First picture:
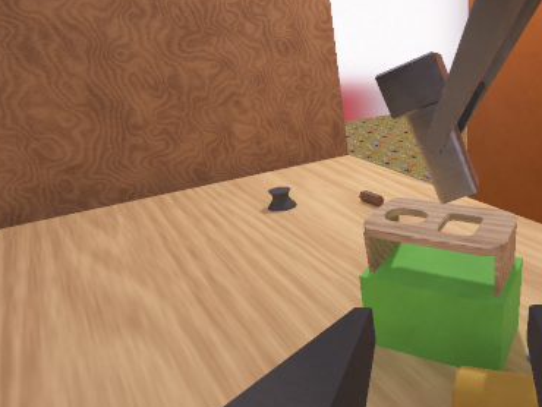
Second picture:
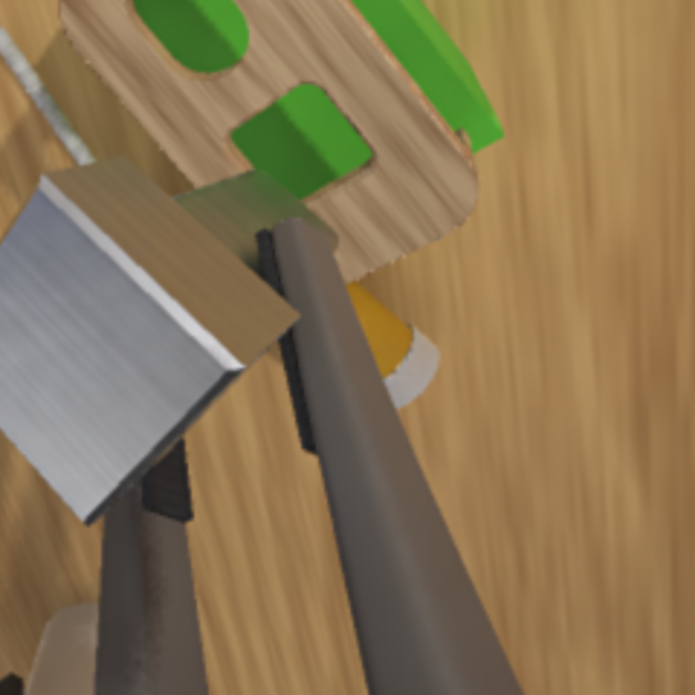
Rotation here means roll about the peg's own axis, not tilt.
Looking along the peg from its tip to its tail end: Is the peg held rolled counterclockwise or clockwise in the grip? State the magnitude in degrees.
Clockwise, 17.8 degrees
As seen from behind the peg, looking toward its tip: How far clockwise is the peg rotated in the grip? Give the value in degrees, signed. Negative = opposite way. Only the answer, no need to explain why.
-17.8
